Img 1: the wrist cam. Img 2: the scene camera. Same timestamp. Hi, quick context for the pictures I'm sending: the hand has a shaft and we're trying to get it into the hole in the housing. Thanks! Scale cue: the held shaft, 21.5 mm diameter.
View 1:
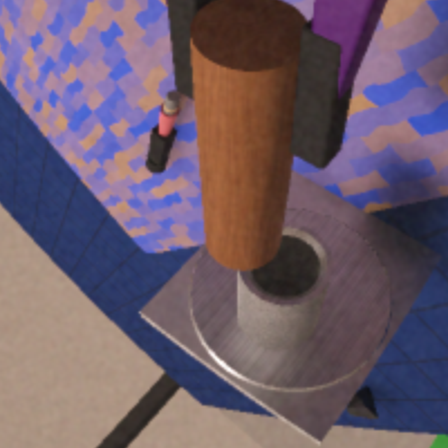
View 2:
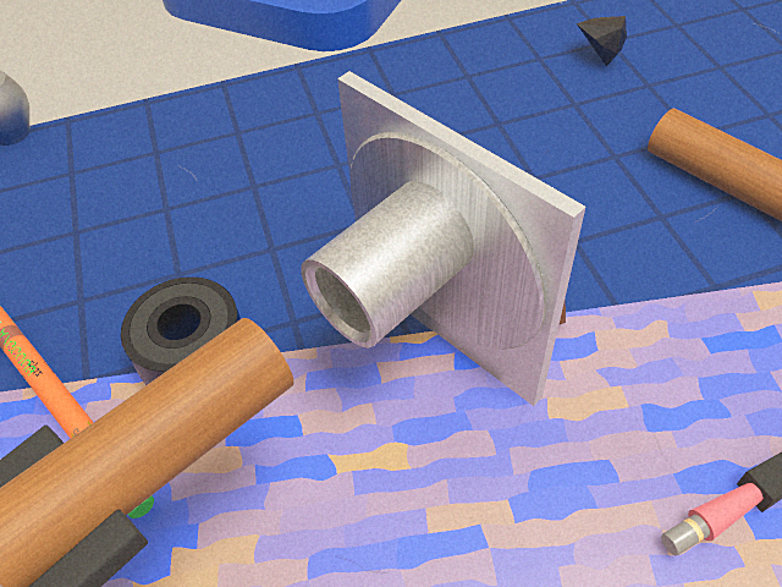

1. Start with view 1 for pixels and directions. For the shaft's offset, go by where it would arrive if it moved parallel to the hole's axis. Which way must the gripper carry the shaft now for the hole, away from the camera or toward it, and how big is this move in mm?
Away from the camera, 9.0 mm.
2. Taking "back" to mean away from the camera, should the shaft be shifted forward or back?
back
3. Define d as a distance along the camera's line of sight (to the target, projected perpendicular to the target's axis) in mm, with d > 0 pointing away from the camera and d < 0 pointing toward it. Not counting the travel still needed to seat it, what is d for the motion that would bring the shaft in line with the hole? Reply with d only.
9.0
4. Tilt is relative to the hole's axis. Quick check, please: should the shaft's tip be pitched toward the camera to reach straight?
Yes
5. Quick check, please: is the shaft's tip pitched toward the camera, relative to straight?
No
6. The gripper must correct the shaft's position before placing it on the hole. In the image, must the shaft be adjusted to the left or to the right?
To the right
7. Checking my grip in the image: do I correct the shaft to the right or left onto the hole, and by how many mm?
Right, 13.6 mm
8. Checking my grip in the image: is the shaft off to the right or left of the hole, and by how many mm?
Left, 13.6 mm
